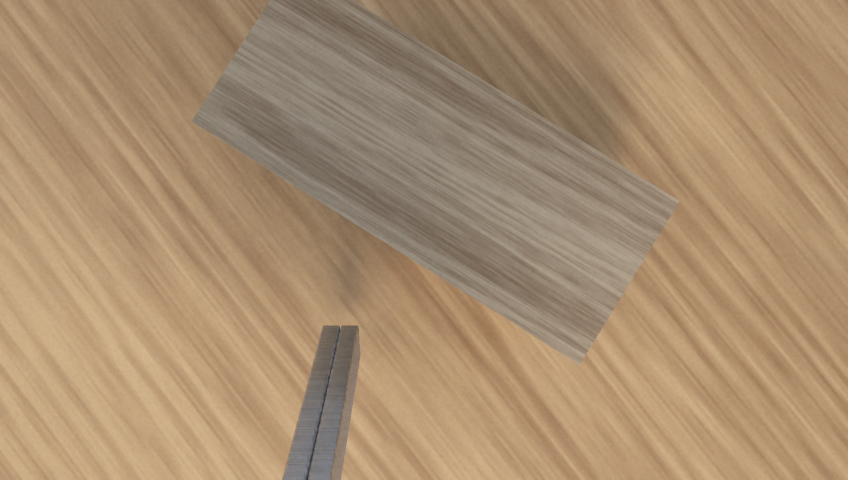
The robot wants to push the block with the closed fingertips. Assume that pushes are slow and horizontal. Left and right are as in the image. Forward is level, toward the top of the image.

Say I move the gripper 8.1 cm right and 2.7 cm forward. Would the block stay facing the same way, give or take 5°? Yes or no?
No
